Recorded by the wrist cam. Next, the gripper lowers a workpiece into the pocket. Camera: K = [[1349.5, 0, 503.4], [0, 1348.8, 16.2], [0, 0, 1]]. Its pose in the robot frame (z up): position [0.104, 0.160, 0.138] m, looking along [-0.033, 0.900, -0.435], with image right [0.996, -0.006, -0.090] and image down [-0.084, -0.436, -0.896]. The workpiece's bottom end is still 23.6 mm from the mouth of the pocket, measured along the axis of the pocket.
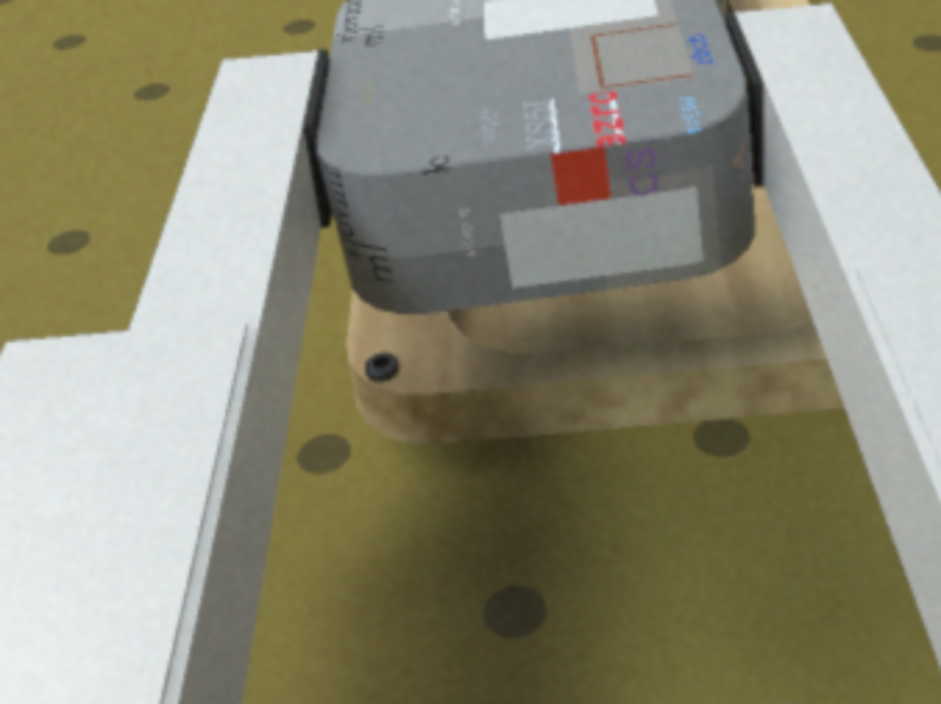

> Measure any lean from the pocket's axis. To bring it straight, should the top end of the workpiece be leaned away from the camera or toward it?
Lean it 2 degrees away from the camera.

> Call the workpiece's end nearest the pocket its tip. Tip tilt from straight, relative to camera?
2° away from the camera.

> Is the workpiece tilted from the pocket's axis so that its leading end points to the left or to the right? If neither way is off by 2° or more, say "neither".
Right

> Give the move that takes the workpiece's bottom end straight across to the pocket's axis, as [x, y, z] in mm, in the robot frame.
[12.6, 21.3, 0.0]

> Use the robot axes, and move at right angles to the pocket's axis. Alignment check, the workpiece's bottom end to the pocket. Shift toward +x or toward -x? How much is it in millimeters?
12.6 mm +x

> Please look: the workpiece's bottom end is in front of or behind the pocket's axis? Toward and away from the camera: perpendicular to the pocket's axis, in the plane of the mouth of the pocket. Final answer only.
In front

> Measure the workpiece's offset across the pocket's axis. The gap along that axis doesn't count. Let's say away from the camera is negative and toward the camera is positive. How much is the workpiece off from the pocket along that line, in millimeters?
+21.5 mm

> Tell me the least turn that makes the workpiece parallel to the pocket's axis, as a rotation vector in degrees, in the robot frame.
[-2, 3, 0]

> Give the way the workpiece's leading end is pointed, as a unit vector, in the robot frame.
[0.05, 0.03, -1.00]

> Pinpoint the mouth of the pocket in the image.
[631, 222]

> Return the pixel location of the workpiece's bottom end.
[544, 175]

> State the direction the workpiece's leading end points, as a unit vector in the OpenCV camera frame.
[0.14, 0.87, 0.46]

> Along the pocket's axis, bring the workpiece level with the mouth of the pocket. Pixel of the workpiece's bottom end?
[556, 314]

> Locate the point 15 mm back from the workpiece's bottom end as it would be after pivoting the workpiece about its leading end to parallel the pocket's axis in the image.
[535, 78]

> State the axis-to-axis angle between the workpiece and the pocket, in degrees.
4
